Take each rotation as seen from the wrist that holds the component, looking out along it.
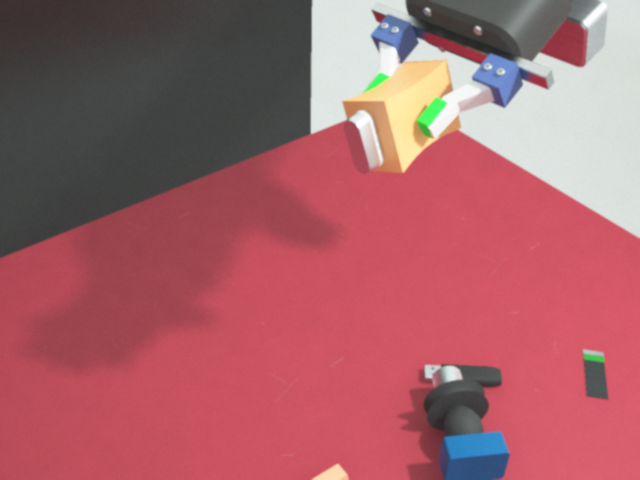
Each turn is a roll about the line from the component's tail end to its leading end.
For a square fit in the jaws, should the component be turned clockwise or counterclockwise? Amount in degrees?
19.2° counterclockwise
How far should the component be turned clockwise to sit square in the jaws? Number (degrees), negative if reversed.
-19.2
